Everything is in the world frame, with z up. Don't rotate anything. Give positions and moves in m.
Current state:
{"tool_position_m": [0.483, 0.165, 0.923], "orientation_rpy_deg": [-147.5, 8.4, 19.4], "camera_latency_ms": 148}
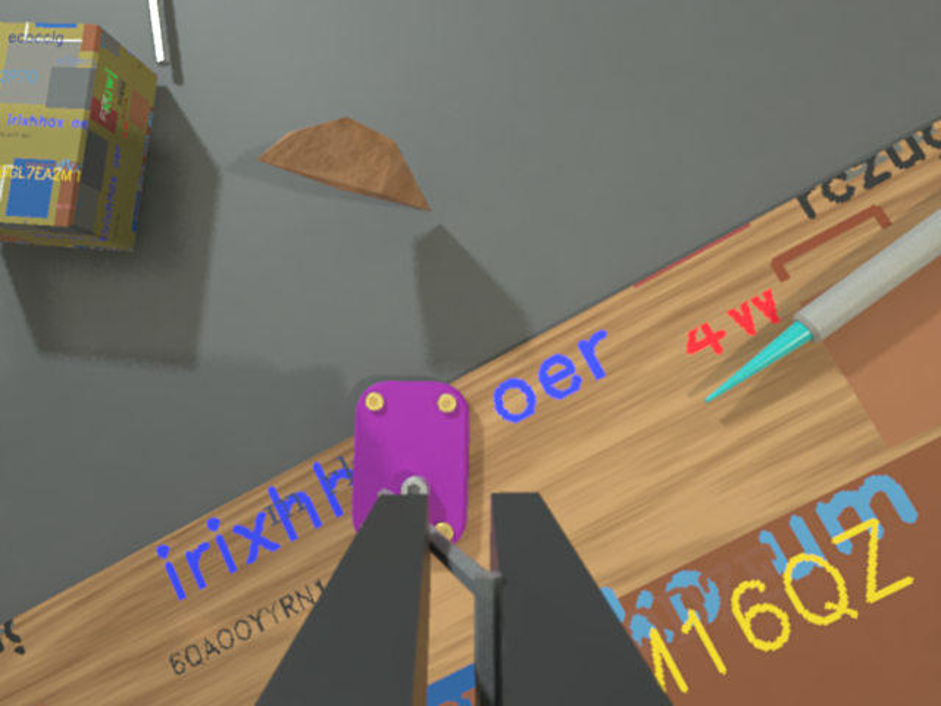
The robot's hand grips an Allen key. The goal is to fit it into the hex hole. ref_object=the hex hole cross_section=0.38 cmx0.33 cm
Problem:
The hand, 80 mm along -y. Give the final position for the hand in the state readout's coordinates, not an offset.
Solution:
[0.483, 0.085, 0.923]
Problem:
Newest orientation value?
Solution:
[-147.5, 8.4, 19.4]
